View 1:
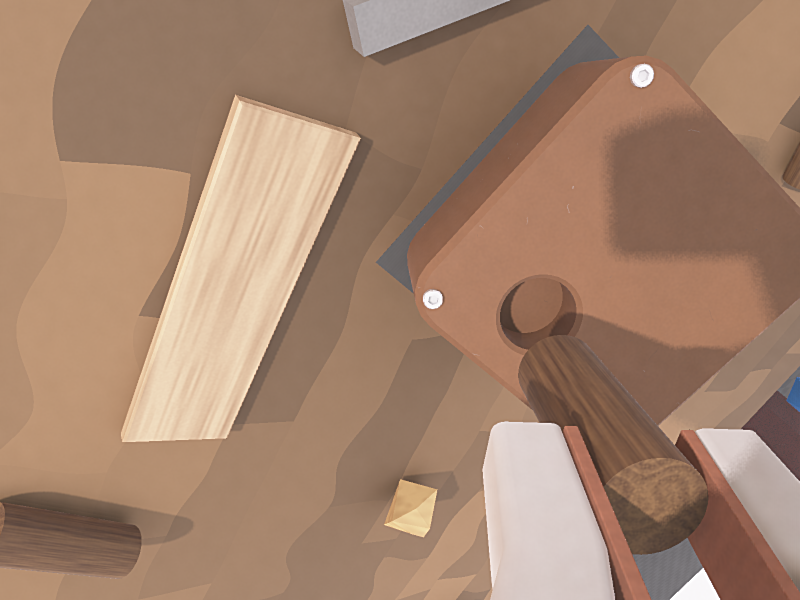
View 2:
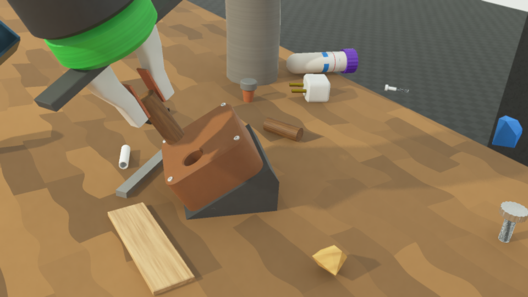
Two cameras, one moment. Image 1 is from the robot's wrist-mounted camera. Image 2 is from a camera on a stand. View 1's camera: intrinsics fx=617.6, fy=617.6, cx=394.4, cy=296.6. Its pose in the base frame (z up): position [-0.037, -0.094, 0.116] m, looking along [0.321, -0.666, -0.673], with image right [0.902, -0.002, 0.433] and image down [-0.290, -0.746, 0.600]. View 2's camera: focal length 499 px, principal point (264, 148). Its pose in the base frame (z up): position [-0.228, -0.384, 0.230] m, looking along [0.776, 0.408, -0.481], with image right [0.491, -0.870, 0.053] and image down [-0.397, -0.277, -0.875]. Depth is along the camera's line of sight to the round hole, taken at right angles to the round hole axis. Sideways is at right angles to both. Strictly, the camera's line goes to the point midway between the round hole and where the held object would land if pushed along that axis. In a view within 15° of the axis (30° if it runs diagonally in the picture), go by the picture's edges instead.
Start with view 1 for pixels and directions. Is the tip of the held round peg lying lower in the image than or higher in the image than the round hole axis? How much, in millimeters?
lower, 2 mm
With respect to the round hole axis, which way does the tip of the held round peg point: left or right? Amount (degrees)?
left, 1°
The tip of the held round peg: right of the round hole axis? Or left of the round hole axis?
left
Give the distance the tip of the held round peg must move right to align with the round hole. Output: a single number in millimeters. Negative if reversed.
2
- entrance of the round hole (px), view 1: (539, 316)
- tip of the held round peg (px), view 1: (557, 371)
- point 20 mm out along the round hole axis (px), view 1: (567, 354)
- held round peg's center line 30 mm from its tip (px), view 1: (623, 467)
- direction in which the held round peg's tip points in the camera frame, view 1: [-0.06, -0.33, 0.94]
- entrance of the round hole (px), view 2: (192, 157)
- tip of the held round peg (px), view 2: (175, 137)
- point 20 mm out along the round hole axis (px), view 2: (177, 137)
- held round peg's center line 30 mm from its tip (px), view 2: (151, 106)
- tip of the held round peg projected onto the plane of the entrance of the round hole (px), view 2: (192, 159)
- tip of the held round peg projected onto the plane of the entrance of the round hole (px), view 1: (527, 326)
